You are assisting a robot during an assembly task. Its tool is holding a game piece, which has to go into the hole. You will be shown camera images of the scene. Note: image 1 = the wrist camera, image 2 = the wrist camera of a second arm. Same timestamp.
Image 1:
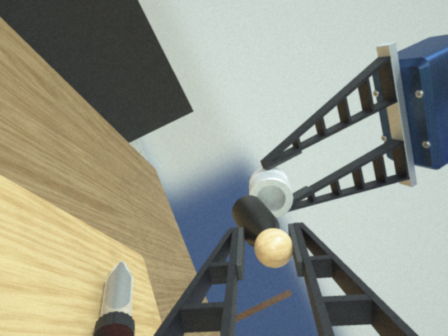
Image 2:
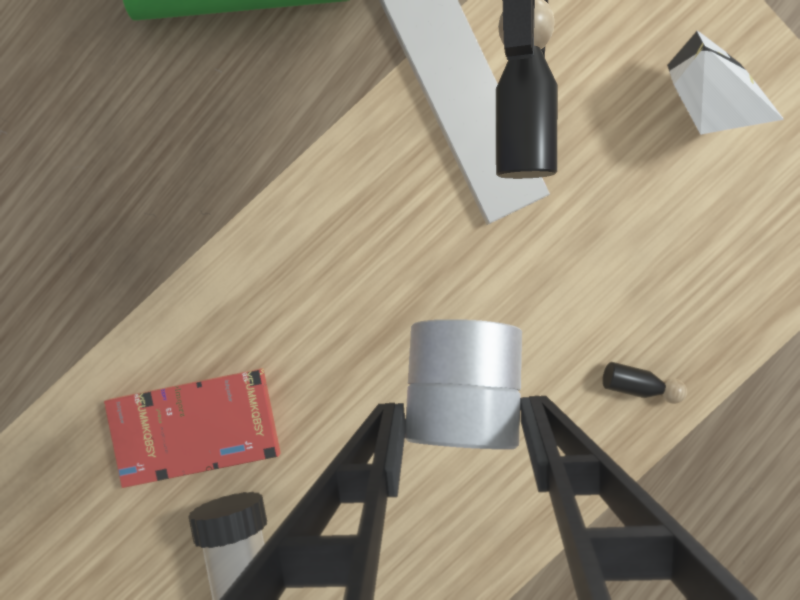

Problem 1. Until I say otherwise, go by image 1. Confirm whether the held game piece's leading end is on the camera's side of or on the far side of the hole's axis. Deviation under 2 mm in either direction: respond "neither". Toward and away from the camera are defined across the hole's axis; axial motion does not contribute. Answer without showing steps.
Camera's side

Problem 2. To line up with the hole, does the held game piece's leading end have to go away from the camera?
Yes
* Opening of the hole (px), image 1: [271, 199]
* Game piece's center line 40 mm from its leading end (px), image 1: [280, 257]

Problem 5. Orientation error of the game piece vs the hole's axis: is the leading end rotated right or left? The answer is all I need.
Left

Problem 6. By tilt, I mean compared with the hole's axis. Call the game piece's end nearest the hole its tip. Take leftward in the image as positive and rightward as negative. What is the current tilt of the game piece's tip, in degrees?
15°
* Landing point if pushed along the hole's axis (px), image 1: [248, 182]
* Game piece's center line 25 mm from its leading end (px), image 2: [526, 65]
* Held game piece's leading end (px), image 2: [526, 175]
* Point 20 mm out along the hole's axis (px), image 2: [470, 235]
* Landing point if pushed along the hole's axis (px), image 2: [522, 335]
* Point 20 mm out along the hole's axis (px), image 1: [273, 214]

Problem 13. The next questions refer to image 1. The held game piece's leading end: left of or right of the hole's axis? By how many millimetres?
Left, 11 mm

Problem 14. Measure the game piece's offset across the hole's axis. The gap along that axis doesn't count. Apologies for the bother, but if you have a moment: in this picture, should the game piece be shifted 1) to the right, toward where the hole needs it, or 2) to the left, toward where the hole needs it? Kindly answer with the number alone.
1
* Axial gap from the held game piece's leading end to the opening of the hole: 38 mm
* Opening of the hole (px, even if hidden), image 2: [466, 327]
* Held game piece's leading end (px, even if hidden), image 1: [248, 210]

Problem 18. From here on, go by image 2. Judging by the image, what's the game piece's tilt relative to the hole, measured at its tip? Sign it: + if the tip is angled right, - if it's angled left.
2°

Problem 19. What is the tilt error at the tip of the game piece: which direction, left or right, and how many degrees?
Right, 2°
